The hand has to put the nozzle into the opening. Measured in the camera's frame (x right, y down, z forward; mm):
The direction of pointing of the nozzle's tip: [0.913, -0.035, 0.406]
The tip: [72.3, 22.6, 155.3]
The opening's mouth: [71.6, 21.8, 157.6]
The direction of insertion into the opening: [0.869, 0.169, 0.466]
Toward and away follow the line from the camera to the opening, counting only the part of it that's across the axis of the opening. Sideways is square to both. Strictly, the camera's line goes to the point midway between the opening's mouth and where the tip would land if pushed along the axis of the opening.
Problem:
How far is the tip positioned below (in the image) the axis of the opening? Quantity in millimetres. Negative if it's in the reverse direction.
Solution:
+0.8

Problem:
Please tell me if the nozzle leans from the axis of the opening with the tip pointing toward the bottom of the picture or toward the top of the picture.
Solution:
up

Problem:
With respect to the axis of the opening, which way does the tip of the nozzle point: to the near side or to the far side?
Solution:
near side

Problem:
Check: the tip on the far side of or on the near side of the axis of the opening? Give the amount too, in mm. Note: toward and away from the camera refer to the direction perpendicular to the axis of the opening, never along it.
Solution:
2.4 mm to the near side
